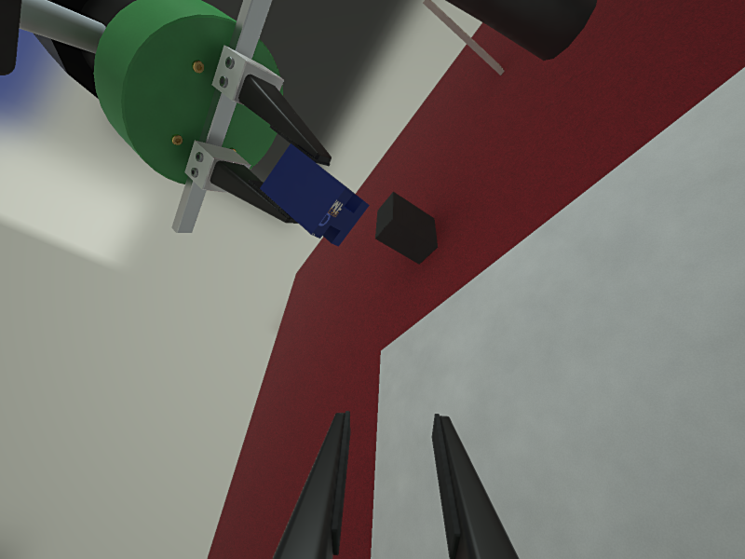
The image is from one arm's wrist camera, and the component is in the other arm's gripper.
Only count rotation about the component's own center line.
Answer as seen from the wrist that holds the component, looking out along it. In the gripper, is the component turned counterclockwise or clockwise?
Counterclockwise
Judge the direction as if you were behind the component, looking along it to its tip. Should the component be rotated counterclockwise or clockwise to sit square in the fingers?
Clockwise
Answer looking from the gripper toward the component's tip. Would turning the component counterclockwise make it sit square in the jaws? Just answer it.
No
